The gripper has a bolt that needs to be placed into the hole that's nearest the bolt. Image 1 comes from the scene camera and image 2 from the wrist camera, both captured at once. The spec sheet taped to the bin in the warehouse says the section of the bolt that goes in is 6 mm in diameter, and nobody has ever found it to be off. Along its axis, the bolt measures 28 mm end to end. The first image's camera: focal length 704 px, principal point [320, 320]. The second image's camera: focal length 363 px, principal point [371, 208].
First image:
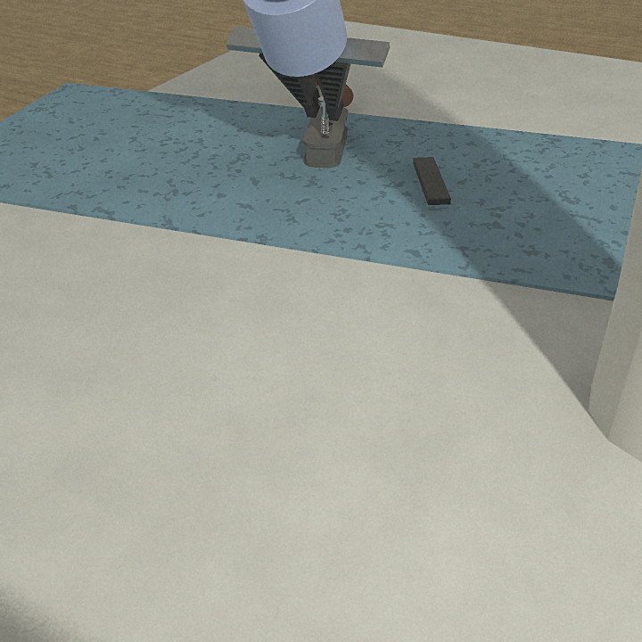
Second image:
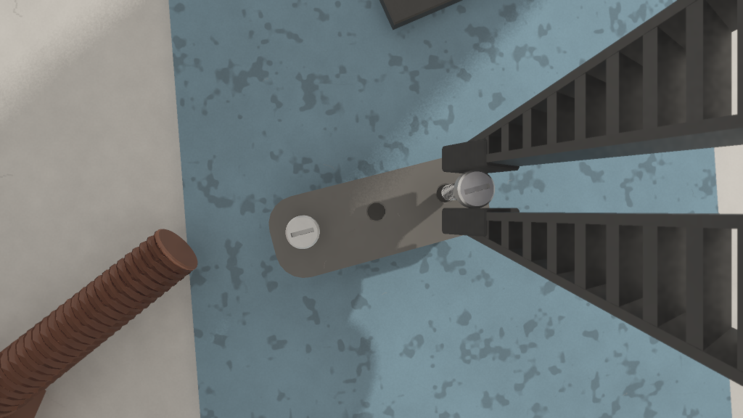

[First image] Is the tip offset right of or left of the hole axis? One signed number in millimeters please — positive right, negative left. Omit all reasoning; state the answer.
0

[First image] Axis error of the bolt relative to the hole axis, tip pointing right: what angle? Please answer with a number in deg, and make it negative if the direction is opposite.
0

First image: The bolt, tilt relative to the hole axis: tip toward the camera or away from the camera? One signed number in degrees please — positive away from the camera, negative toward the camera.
-1

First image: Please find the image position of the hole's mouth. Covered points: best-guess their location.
[324, 136]

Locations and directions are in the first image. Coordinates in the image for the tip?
[324, 132]

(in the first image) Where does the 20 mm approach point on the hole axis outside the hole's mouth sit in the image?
[324, 113]

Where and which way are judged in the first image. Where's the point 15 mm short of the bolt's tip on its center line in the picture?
[324, 115]

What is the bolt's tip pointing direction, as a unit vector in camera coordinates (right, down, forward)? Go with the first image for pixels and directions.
[0.01, 0.79, 0.61]

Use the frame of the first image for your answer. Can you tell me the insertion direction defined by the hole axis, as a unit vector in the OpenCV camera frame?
[0.02, 0.79, 0.62]

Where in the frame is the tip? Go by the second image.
[448, 192]

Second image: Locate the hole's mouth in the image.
[445, 193]

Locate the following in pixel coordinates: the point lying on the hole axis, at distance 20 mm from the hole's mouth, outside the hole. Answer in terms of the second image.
[463, 190]

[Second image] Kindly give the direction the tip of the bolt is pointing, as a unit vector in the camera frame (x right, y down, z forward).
[-0.08, 0.00, 1.00]

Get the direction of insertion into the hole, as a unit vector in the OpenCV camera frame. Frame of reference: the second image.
[-0.09, 0.00, 1.00]

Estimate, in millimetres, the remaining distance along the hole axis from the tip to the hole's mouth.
4 mm

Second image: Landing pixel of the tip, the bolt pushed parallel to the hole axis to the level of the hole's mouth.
[446, 193]

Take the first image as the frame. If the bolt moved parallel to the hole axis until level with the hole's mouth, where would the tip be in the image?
[324, 136]
